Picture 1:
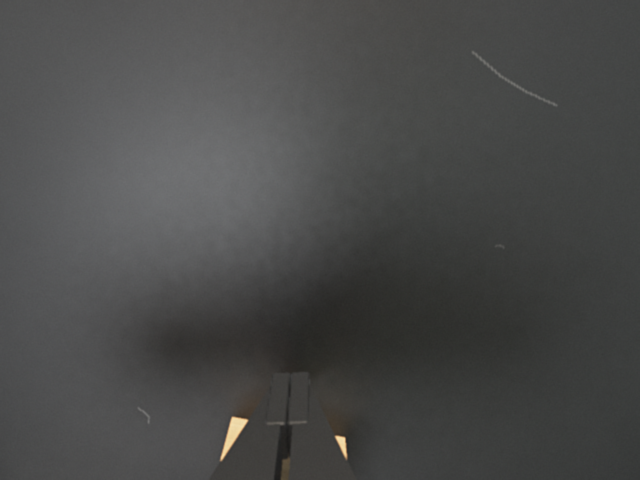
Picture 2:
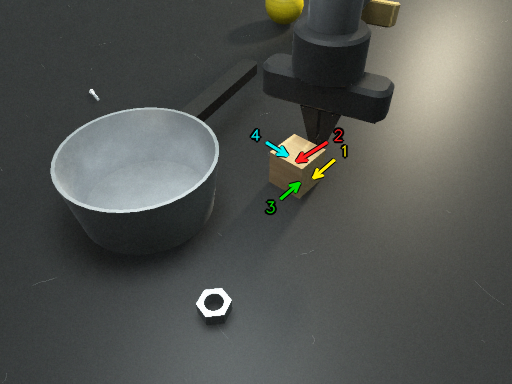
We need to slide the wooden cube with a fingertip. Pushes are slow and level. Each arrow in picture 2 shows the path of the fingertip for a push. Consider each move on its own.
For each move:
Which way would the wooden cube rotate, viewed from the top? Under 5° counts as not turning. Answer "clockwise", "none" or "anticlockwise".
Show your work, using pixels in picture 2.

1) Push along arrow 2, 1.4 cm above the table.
Center of mass: (296, 165)
Path: (326, 142) to (297, 161)
Looking along the push, its line passes 1.0 cm right of the center of mass.
Pushing on the right turns it counterclockwise.
Answer: anticlockwise

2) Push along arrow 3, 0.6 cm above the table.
Center of mass: (296, 165)
Path: (281, 198) to (298, 183)
Looking along the push, its line passes 1.0 cm right of the center of mass.
Pushing on the right turns it counterclockwise.
Answer: anticlockwise
